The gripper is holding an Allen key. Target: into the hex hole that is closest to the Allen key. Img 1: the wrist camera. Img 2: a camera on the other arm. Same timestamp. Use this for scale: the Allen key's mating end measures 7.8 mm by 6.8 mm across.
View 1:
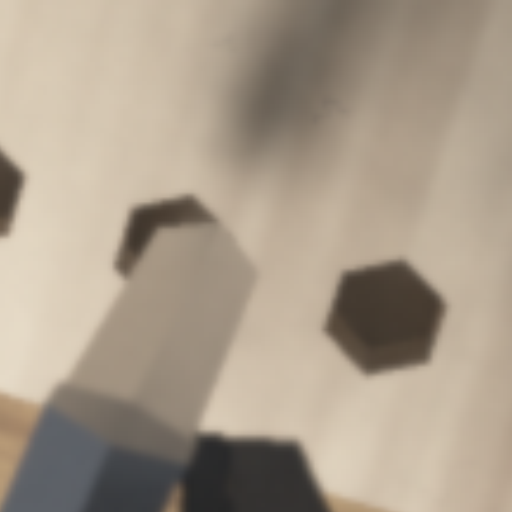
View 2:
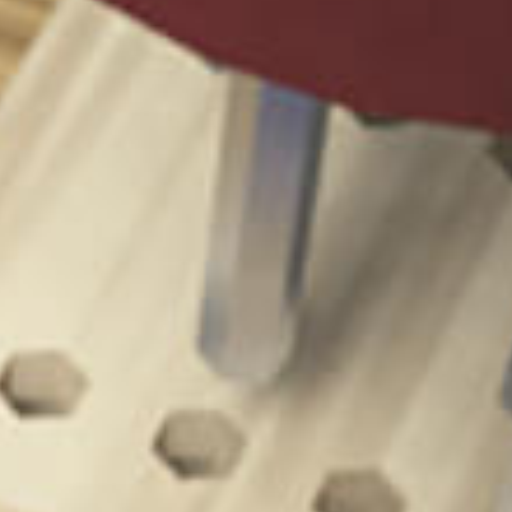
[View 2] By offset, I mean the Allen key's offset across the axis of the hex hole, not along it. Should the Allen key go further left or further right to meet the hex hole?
left
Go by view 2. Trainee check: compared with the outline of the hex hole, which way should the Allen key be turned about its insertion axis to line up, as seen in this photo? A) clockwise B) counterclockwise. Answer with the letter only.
B
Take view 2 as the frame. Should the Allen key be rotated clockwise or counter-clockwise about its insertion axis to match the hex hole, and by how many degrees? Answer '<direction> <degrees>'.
counter-clockwise 7
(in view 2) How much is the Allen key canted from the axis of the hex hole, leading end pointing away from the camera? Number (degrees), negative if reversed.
-3
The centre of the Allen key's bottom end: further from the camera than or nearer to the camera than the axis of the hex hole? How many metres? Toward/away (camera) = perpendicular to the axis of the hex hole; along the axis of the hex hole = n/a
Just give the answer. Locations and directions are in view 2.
0.0012 m further
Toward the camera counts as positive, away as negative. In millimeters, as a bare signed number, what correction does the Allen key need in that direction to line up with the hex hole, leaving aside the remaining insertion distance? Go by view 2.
1.2
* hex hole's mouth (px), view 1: (174, 253)
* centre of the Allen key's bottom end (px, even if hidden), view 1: (197, 277)
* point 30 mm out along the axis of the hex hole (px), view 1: (124, 382)
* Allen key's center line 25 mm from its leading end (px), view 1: (153, 366)
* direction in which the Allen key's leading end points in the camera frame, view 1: [0.12, -0.26, 0.96]
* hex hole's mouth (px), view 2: (199, 444)
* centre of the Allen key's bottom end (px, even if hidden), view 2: (242, 355)
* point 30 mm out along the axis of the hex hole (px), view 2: (235, 199)
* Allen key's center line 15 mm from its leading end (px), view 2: (261, 221)
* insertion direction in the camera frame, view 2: [-0.05, 0.52, 0.85]
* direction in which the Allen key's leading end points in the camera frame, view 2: [-0.05, 0.57, 0.82]
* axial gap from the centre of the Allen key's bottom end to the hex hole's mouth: 0.0108 m
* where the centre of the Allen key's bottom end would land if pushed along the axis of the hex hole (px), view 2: (229, 437)
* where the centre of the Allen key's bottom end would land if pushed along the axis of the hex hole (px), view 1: (211, 237)
